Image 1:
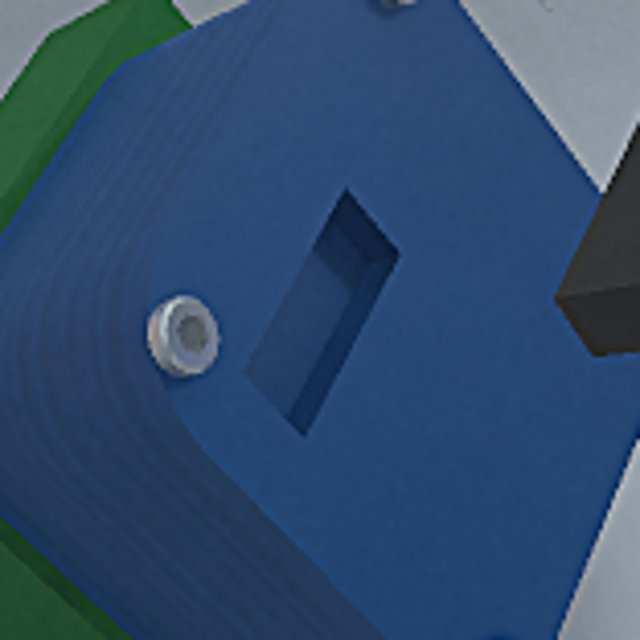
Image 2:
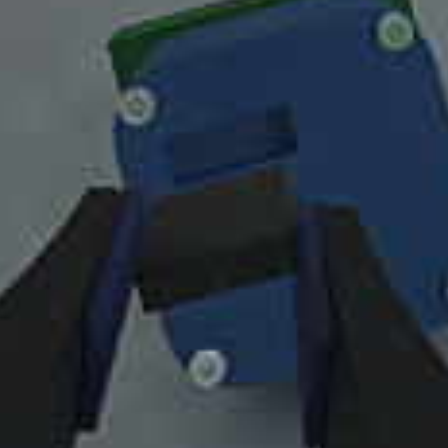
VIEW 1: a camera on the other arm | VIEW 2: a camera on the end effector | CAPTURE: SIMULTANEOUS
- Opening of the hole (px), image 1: (325, 310)
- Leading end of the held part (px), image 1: (612, 230)
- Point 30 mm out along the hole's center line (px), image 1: (631, 222)
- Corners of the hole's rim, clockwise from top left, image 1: (345, 187), (401, 254), (304, 439), (242, 372)
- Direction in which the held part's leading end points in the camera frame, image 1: [-0.67, 0.03, 0.74]
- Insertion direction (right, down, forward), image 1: [-0.63, 0.10, 0.77]
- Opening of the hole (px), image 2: (230, 145)
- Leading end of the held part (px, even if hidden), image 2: (221, 200)
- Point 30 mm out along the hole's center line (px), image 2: (227, 203)
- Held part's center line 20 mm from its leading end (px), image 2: (216, 268)
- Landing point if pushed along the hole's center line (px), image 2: (226, 144)
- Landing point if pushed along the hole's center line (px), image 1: (319, 314)
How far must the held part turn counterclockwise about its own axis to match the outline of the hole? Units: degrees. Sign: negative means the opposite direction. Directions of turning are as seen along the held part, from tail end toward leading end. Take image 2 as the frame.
0
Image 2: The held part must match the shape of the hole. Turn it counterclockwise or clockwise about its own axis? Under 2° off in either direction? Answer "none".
none
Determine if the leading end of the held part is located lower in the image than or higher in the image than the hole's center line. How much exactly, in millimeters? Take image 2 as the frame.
Higher, 0.1 mm
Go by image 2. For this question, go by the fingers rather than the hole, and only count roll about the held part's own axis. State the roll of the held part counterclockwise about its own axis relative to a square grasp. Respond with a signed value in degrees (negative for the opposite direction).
21
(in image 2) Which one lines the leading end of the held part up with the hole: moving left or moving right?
Right
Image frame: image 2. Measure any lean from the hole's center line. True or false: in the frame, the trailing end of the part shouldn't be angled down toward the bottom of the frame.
True
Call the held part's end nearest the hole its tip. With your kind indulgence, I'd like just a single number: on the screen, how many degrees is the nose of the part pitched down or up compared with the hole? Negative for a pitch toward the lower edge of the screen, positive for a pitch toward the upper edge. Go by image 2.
+5°
